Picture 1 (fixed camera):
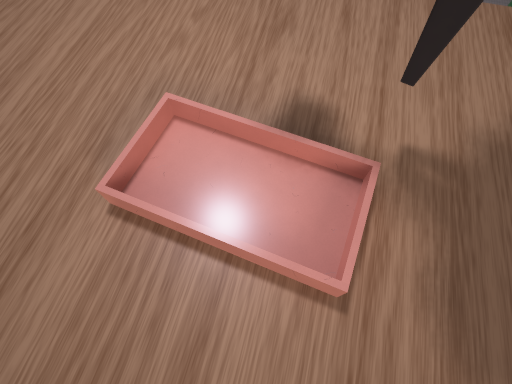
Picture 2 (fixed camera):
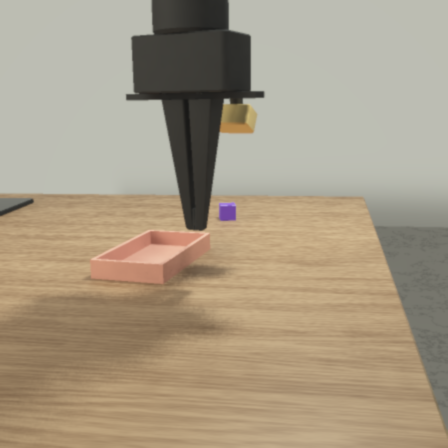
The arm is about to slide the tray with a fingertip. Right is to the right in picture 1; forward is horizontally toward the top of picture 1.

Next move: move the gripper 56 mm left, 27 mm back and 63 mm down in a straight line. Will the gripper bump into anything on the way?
Yes.
